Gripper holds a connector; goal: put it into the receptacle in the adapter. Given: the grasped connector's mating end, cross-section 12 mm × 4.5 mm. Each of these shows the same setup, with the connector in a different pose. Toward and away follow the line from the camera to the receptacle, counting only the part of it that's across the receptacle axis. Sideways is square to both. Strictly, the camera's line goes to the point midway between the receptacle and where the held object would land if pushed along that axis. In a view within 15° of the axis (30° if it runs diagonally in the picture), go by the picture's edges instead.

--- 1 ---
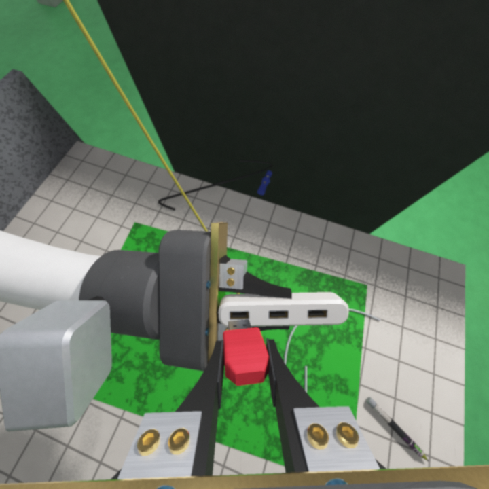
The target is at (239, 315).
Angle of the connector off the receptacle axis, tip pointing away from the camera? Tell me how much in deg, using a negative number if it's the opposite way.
-4
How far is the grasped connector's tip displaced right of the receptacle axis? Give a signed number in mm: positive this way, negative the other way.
0
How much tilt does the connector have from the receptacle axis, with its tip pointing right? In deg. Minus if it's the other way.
-8
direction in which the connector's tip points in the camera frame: [-0.14, -0.19, 0.97]
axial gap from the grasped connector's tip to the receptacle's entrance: 20 mm

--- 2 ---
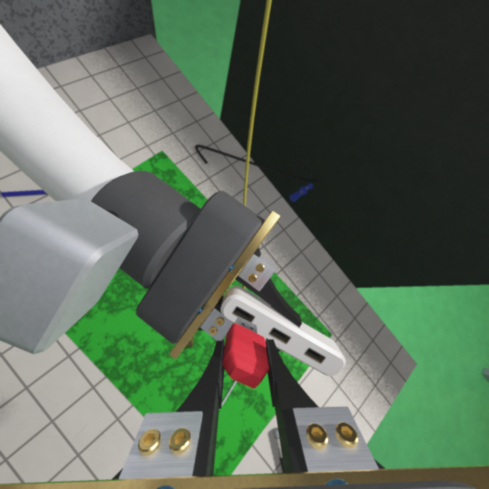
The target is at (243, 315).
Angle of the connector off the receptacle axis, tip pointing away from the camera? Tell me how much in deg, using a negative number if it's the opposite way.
0
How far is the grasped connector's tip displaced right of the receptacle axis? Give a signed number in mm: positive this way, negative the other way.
1
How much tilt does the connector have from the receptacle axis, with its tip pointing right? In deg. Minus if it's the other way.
0
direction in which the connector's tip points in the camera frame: [0.01, -0.19, 0.98]
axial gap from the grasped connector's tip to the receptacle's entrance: 7 mm

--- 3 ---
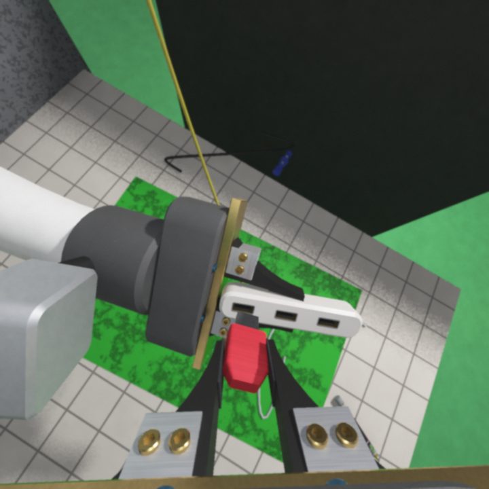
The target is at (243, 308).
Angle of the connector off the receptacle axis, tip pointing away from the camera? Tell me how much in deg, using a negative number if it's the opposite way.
-11
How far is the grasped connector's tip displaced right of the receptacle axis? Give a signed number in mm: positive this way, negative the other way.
2
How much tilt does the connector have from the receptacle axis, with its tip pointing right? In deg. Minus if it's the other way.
2
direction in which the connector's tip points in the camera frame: [0.04, -0.41, 0.91]
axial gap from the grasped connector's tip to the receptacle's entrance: 7 mm

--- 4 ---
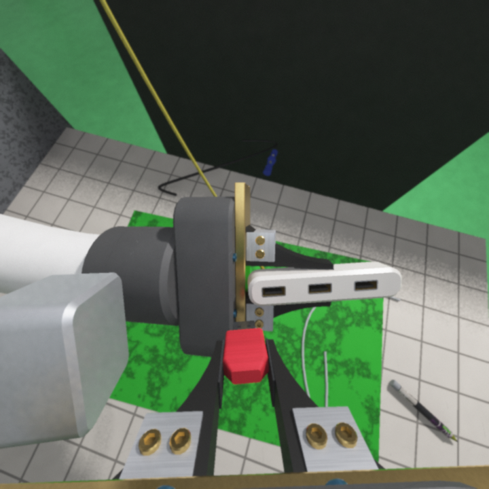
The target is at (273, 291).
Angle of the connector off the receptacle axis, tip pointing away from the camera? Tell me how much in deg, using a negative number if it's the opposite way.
0
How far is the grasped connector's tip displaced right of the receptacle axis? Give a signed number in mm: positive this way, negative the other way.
-20
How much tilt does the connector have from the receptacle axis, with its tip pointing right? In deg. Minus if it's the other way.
0
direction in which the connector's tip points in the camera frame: [-0.02, -0.16, 0.99]
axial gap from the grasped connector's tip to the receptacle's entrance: 1 mm

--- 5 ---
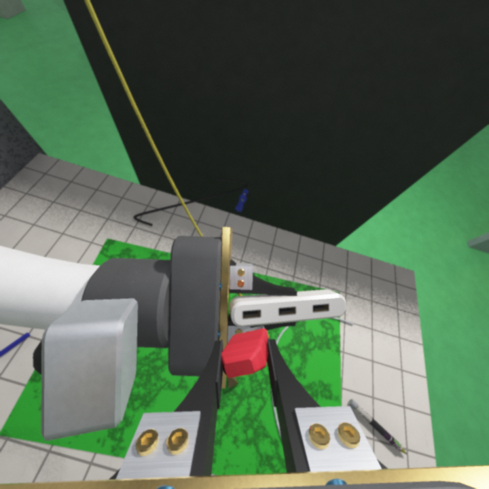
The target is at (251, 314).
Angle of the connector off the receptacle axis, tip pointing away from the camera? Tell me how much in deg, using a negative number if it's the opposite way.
13
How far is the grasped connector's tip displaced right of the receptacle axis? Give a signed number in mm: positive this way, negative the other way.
-3
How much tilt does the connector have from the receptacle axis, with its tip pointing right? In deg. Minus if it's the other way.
18
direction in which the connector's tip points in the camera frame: [0.20, 0.02, 0.98]
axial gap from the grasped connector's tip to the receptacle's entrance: 27 mm

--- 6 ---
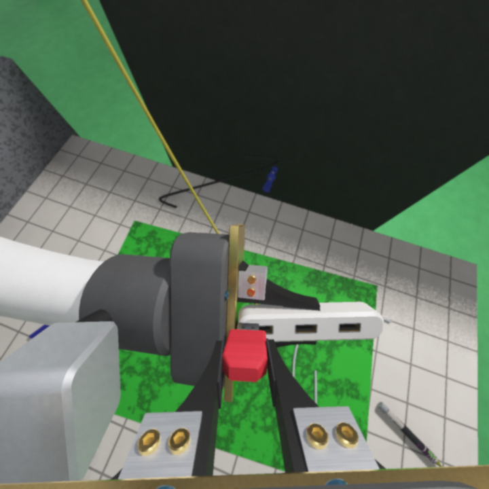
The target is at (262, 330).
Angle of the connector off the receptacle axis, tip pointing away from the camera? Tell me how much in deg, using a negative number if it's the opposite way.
3
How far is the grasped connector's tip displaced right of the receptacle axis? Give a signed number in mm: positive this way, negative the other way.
-7
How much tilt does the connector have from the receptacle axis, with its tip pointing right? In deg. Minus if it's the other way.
5
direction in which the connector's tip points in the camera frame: [0.07, -0.10, 0.99]
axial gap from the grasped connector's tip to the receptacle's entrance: 3 mm

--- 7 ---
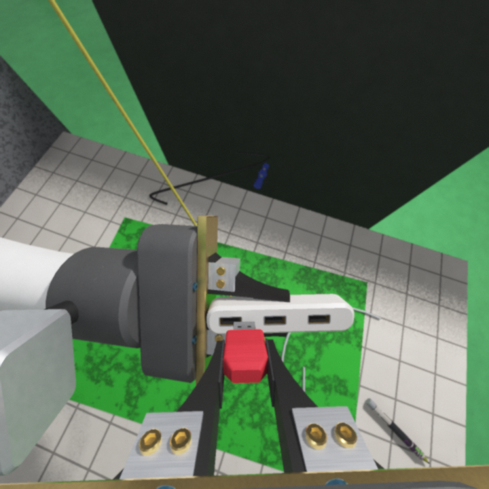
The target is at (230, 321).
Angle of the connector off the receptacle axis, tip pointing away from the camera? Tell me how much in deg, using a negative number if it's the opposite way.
0
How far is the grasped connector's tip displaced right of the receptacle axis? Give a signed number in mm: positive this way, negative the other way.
8
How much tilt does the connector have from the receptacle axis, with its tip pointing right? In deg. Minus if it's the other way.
0
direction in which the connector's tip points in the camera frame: [-0.02, -0.14, 0.99]
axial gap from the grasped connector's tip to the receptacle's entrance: 3 mm

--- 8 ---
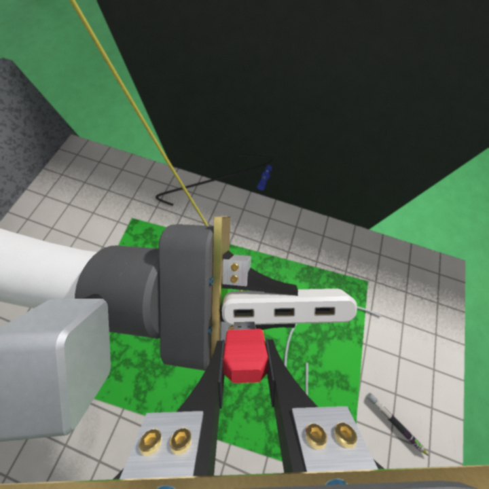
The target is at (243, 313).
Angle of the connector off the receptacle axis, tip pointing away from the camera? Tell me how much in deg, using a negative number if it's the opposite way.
0
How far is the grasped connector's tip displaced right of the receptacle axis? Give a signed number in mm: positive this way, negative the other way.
0
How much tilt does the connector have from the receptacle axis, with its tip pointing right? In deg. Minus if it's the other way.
0
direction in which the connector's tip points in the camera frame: [-0.02, -0.14, 0.99]
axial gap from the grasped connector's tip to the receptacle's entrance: 15 mm
